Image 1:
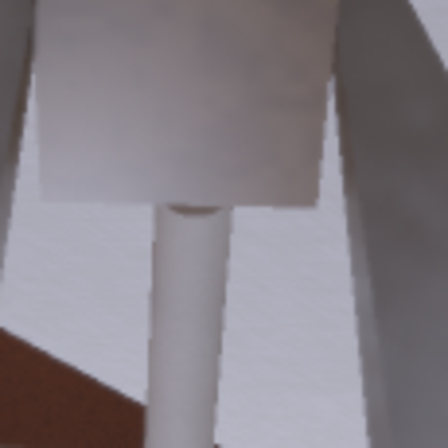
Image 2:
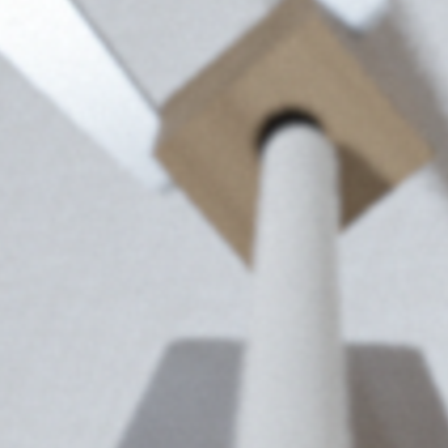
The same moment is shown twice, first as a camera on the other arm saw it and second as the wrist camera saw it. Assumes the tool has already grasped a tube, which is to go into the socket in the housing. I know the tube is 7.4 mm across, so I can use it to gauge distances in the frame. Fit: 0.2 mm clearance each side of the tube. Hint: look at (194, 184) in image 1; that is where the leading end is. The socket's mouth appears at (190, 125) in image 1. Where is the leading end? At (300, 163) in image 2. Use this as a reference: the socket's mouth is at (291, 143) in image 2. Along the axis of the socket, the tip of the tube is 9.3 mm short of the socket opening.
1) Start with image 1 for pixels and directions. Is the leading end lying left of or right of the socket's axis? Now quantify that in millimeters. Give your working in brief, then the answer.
Leading end at (194, 184), socket at (190, 125)
Gap along the axis ≈ 9.3 mm
Pushed straight in, it lands at (197, 120)
Its miss has a component of 6.4 px right
Scale that way ≈ 11.13 px/mm
Offset = 6.4 / 11.13 = 0.6 mm
Final answer: Right, 0.6 mm
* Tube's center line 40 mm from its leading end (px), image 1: (180, 421)
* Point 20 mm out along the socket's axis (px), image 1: (186, 258)
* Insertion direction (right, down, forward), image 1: [0.03, -0.76, -0.64]
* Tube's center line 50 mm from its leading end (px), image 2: (296, 307)
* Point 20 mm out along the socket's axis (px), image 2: (293, 187)
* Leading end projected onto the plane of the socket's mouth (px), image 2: (298, 143)
